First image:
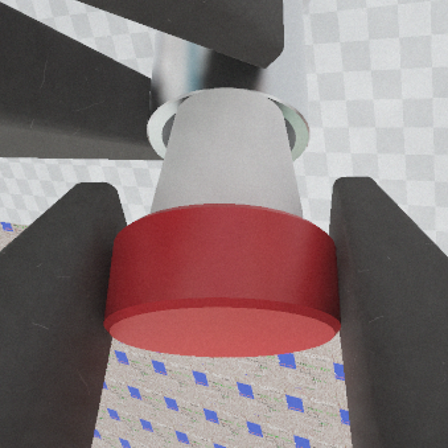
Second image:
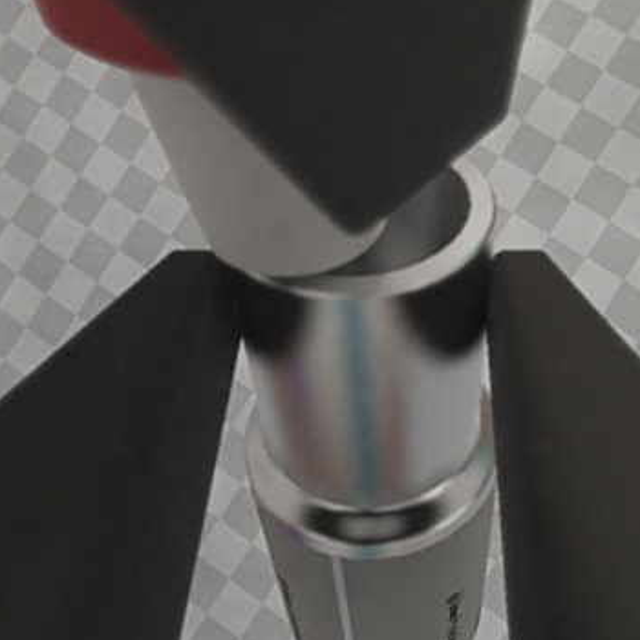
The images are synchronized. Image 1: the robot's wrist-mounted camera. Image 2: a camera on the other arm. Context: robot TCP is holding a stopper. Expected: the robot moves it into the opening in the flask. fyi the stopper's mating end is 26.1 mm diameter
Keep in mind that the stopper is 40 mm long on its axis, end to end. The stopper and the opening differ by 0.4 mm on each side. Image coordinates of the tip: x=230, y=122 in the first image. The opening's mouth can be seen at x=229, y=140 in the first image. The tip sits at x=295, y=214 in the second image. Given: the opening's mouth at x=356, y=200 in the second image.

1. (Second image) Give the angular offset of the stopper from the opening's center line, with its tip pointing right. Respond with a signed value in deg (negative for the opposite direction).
0
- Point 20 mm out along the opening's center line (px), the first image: x=227, y=231
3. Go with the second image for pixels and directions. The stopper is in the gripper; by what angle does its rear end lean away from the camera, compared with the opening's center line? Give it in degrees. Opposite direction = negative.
-1
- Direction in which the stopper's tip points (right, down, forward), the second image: [0.00, 0.73, 0.69]
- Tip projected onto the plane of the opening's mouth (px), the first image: x=230, y=118
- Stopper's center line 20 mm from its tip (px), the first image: x=227, y=218
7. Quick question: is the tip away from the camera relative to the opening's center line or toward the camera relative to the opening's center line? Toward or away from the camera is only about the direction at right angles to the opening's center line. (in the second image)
Toward
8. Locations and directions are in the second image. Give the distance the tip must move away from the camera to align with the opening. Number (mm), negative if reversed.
+2.8
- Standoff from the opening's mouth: 0.9 mm
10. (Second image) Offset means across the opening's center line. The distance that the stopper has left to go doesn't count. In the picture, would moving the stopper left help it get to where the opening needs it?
No
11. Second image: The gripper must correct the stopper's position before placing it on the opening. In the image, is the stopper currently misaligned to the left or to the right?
To the left
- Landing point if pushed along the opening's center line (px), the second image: x=296, y=220
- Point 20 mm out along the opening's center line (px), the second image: x=344, y=36
